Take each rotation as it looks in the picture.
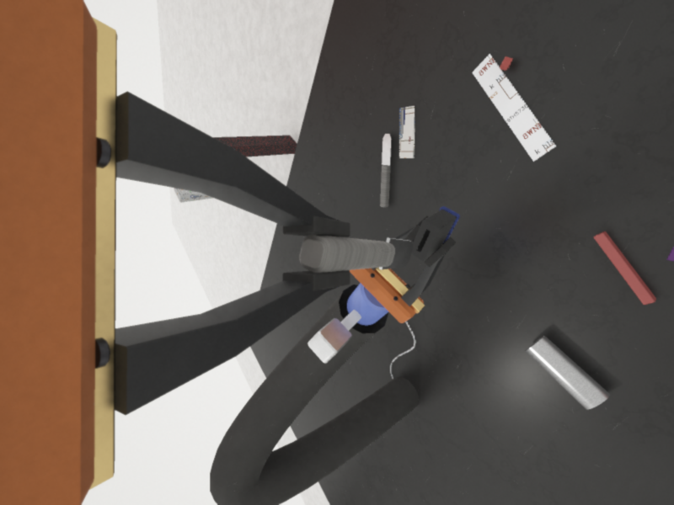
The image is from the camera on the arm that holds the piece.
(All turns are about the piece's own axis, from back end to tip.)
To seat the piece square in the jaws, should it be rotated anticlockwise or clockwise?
Anticlockwise

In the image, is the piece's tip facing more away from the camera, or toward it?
Away

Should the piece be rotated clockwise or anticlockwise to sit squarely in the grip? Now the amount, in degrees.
Anticlockwise, 16°
